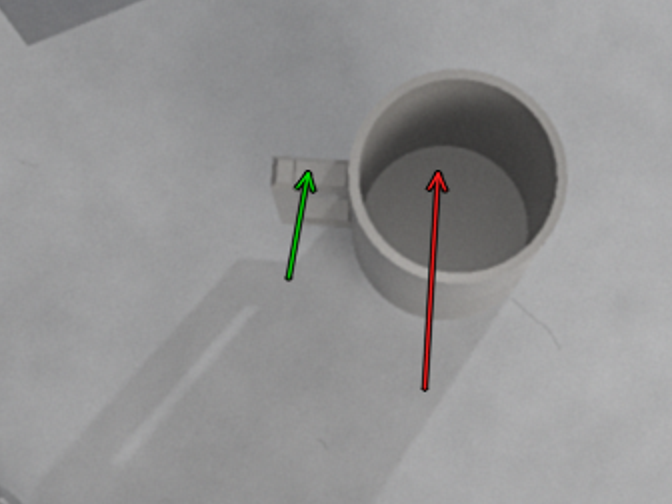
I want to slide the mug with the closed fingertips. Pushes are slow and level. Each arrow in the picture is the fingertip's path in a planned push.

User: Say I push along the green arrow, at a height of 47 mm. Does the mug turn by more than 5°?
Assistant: Yes
